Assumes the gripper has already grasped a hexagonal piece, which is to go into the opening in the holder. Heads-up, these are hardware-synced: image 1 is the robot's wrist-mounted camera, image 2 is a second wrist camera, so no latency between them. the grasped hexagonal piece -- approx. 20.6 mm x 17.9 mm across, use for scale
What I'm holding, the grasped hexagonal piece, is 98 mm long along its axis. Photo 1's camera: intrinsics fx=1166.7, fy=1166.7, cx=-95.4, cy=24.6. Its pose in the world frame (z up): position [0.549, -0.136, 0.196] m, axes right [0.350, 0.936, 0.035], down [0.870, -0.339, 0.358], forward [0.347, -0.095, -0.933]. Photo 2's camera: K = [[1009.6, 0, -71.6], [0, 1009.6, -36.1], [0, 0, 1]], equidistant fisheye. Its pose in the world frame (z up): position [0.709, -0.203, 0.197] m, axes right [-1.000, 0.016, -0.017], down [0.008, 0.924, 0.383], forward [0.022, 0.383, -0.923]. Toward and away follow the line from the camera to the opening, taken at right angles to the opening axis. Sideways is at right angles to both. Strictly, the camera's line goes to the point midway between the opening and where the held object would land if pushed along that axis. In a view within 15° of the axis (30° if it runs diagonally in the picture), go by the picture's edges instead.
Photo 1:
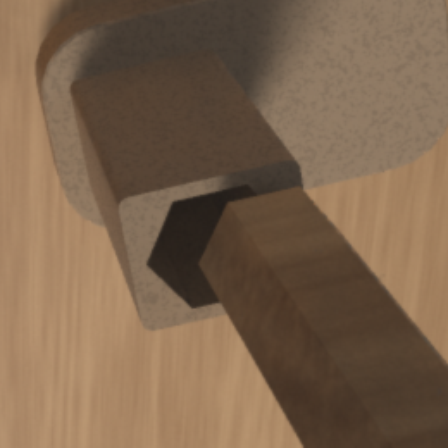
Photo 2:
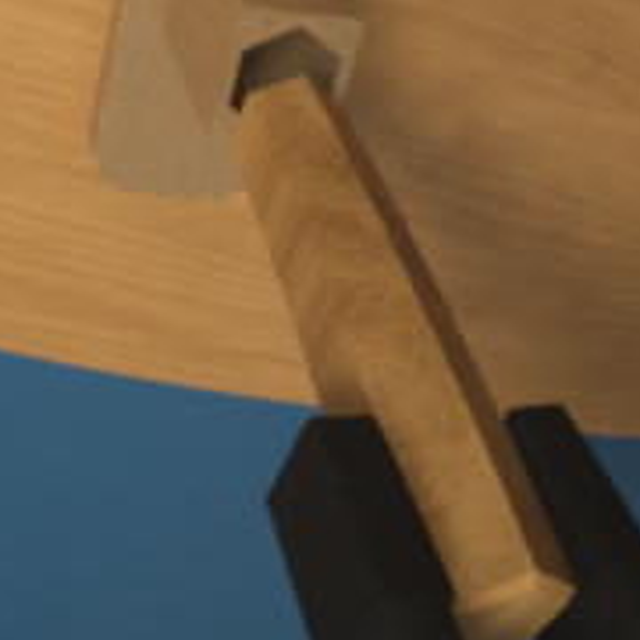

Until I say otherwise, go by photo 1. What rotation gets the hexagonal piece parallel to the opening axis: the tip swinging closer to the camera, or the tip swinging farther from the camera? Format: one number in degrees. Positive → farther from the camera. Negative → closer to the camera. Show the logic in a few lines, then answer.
If it were straight, the hexagonal piece would be seen about 37° from end-on
It's seen about 38° from end-on
Its tail end leans 38 - 37 = 1° farther from the camera, so its tip points closer to the camera
Answer: 1
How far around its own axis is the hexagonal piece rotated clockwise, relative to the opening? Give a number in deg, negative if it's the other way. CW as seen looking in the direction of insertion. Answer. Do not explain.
2
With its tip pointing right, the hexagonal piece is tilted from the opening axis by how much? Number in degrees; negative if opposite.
-2
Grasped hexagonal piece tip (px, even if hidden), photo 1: [266, 243]
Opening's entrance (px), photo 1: [219, 247]
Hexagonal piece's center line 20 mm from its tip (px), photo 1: [324, 328]
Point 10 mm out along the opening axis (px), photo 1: [240, 287]
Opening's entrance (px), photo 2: [285, 82]
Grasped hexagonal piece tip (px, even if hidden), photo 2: [284, 121]
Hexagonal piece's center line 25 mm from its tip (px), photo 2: [325, 211]
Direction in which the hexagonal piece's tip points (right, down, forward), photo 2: [0.04, -0.42, 0.91]
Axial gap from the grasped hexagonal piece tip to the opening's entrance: 2.6 mm
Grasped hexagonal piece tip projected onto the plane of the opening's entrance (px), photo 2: [280, 113]
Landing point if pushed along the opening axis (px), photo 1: [260, 234]
